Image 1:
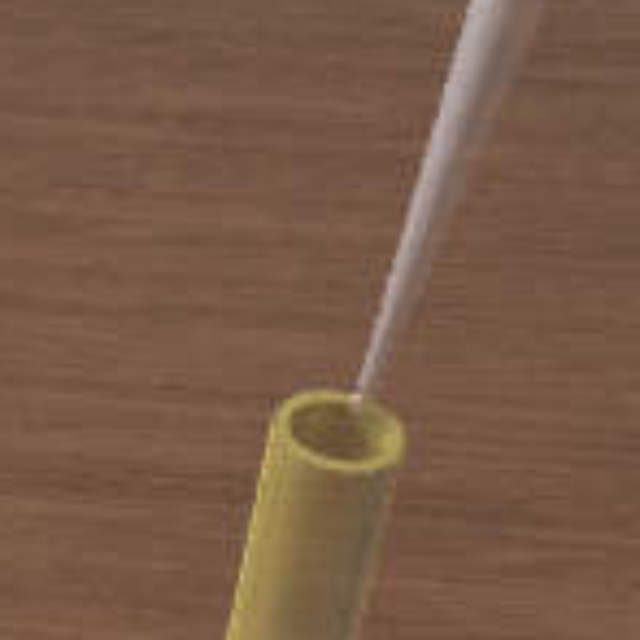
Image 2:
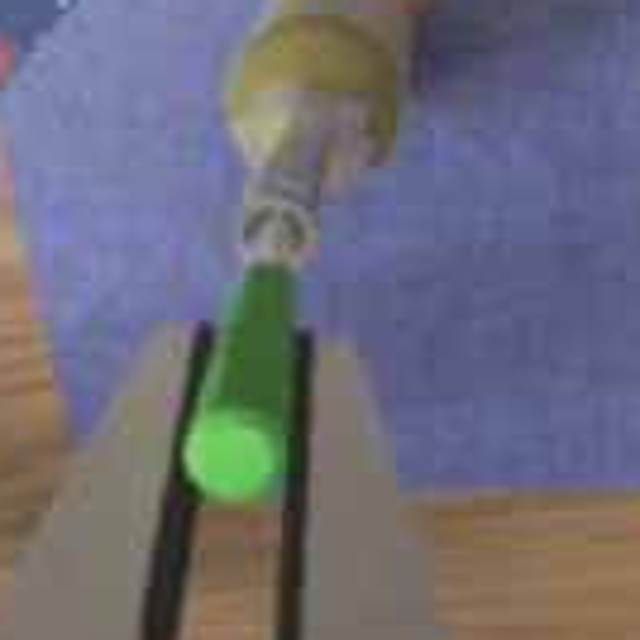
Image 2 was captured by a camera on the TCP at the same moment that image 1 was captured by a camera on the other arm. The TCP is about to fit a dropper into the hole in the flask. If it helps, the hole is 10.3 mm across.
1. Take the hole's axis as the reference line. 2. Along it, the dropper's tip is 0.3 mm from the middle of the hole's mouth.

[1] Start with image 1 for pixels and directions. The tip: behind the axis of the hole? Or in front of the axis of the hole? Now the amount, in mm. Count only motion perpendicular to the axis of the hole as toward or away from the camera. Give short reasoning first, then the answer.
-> Image 1: tip at [359, 409], hole at [338, 430]
Image 2: tip at [279, 213], hole at [273, 235]
Let g be the gap along the axis, d the offset away from image 1's camera, and s the offset to the right in image 1
s ≈ 1.6 mm
In image 1 it looks 2.6 mm out along the axis: 0.81 g + 0.58 d = 2.6
In image 2 it looks -3.8 mm out along the axis: 0.41 g - 0.83 d - 0.37 s = -3.8
Solving: g = 0.3 mm, d = 4.0 mm
Final answer: 4.0 mm behind

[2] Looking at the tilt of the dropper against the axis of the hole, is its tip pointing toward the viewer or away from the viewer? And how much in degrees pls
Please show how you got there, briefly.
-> Tip at [359, 409]
30 mm back along its center line: [455, 146]
If it were straight, that would be at [416, 162]
The difference has a component of 30.3 px away from the viewer
At about 5.14 px/mm, that's 30.3 / 5.14 = 5.9 mm
Its tail end leans asin(5.9 / 30) = 11° that way, so its tip points toward the viewer
Final answer: 11 degrees toward

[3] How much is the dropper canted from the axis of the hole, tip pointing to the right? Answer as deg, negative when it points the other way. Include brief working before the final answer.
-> Tip at [359, 409]
30 mm back along its center line: [455, 146]
If it were straight, that would be at [416, 162]
The difference has a component of 35.0 px to the right
At about 10.46 px/mm, that's 35.0 / 10.46 = 3.3 mm
Its tail end leans asin(3.3 / 30) = 6° that way, so its tip points to the left
Final answer: -6

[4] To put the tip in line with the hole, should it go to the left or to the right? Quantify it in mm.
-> 1.6 mm left
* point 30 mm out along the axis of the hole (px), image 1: [395, 182]
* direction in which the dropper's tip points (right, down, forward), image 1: [-0.21, 0.86, 0.46]
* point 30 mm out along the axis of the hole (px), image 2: [248, 318]
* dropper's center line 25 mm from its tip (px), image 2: [274, 244]
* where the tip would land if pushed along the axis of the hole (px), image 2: [279, 212]
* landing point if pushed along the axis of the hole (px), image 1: [358, 411]
